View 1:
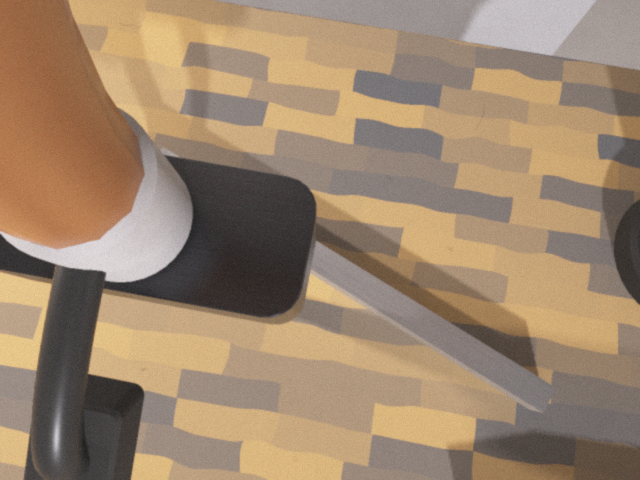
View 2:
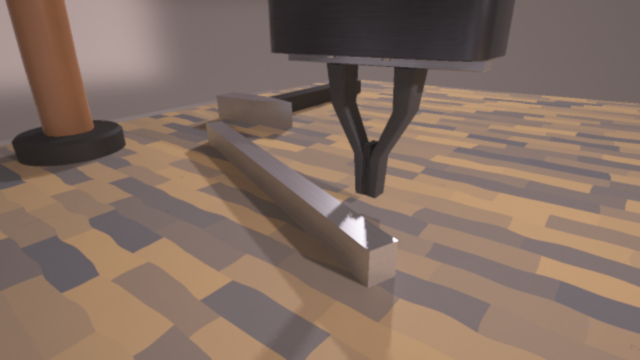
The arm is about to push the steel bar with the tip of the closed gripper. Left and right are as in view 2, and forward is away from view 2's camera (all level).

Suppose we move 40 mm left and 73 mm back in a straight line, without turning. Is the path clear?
No.
